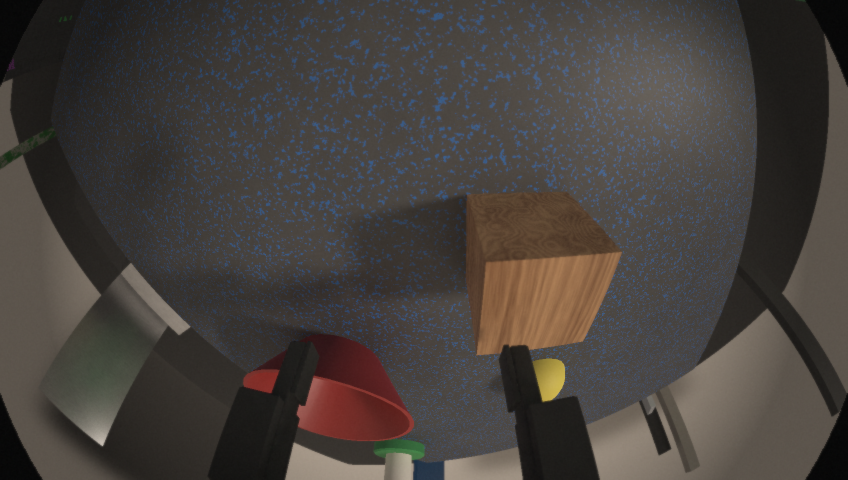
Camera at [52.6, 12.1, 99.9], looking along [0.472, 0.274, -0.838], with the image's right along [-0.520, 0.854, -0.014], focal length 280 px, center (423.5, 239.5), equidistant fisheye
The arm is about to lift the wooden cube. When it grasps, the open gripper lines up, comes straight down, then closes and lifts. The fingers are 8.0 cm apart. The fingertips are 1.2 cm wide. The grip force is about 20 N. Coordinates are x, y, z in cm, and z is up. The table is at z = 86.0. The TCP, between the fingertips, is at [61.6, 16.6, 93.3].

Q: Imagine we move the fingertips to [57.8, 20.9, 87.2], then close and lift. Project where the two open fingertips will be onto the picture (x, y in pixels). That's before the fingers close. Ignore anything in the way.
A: [442, 252] and [572, 250]

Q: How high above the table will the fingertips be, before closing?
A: 1.2 cm

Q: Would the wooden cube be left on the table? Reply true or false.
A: false

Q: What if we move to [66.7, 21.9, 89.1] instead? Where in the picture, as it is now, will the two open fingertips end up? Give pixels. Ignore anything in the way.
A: [384, 360] and [497, 358]

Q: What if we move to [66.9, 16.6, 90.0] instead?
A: [309, 344] and [433, 350]

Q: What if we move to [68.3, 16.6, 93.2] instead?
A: [291, 392] and [419, 404]

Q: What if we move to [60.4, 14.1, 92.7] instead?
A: [274, 299] and [472, 305]
